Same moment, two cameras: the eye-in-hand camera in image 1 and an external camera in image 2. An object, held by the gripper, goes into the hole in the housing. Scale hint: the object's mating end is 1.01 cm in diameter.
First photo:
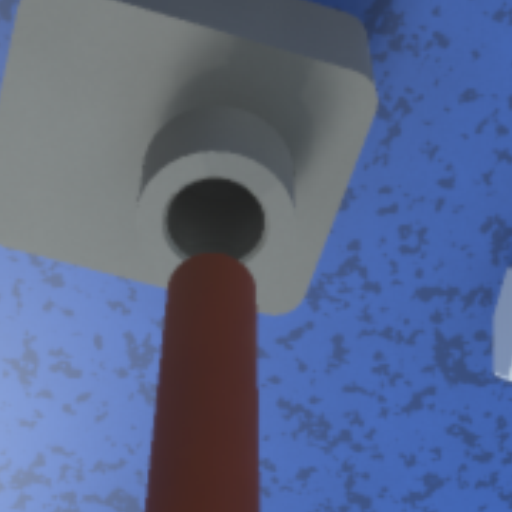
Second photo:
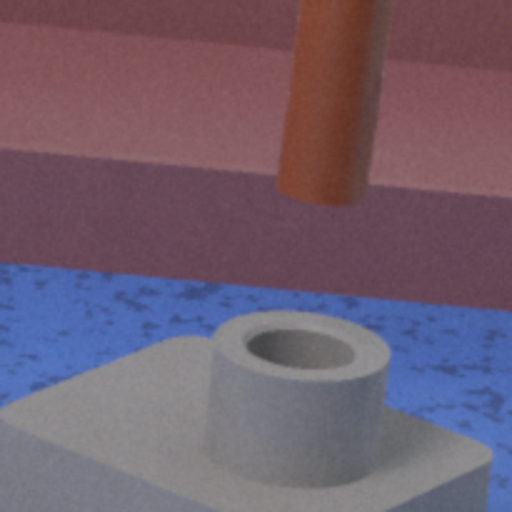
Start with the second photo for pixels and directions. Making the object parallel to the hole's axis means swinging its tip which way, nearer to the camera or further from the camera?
further
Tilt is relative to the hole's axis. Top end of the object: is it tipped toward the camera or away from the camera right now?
away
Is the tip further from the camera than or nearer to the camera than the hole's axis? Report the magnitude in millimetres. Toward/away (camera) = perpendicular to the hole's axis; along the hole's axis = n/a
further, 1.1 mm
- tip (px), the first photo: [211, 293]
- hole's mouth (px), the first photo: [215, 224]
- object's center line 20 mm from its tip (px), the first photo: [207, 386]
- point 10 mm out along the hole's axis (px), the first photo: [213, 266]
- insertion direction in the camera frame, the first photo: [0.00, -0.60, 0.80]
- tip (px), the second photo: [321, 191]
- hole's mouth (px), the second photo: [302, 345]
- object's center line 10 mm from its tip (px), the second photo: [333, 103]
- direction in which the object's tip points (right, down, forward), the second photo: [-0.13, 0.91, 0.39]
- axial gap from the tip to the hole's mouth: 17.9 mm
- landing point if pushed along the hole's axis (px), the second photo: [305, 342]
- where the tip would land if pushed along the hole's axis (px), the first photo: [215, 215]
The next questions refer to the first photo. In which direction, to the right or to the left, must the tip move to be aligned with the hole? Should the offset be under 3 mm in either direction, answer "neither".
neither
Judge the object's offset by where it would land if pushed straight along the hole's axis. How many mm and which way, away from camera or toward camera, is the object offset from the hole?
1.2 mm toward the camera.
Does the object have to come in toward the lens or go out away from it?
out
